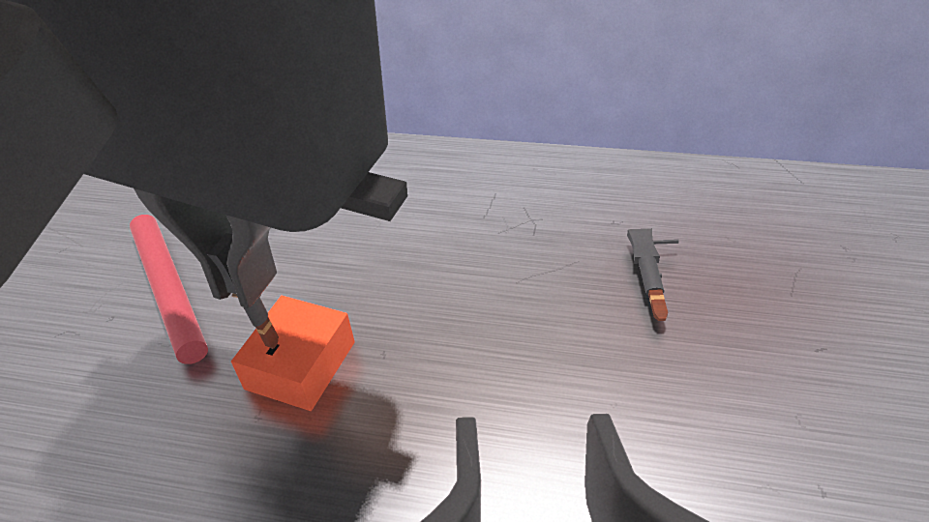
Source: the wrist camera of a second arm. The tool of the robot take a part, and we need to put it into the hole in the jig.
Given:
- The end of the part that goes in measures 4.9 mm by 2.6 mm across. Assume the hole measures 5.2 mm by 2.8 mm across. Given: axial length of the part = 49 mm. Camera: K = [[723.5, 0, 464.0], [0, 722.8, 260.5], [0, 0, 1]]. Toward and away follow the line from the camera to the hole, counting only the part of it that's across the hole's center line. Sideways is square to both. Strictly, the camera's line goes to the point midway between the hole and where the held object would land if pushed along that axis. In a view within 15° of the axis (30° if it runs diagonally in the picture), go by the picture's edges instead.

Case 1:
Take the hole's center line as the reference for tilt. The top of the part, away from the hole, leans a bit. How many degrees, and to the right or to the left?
5° to the left
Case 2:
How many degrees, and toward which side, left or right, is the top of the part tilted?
5 degrees, left
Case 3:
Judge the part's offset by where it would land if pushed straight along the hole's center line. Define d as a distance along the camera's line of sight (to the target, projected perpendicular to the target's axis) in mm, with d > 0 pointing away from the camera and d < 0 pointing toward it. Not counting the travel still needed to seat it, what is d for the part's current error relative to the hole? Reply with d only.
1.1
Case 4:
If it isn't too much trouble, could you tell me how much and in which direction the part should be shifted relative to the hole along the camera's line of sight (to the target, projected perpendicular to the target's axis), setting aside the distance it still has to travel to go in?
1.1 mm toward the camera
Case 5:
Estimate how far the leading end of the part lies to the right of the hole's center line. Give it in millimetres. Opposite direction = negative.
0.9
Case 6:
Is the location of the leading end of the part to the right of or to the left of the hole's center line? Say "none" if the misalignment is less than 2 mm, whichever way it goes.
none
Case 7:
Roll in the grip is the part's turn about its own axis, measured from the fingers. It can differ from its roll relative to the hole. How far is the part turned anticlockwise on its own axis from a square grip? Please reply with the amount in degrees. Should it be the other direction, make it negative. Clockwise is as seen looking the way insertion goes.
0
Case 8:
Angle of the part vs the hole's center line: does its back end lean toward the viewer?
No
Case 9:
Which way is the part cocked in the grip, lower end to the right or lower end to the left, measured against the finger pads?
Right
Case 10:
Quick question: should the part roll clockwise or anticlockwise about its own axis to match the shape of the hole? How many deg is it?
0°
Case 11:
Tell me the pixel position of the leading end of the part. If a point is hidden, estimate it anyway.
[274, 345]
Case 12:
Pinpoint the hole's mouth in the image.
[272, 349]
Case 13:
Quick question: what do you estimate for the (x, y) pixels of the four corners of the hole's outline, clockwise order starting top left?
[273, 342], [280, 344], [272, 355], [265, 353]
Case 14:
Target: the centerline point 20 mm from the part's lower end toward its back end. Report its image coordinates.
[254, 307]
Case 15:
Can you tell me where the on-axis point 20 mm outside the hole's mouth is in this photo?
[258, 312]
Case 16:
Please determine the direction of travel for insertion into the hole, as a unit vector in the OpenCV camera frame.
[0.06, 0.71, 0.70]
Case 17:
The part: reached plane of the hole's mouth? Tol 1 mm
Yes
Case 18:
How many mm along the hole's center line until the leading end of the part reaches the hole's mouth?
0.2 mm
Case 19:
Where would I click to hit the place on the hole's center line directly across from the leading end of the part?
[272, 348]
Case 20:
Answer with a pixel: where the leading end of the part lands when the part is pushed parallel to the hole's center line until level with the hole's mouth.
[274, 346]
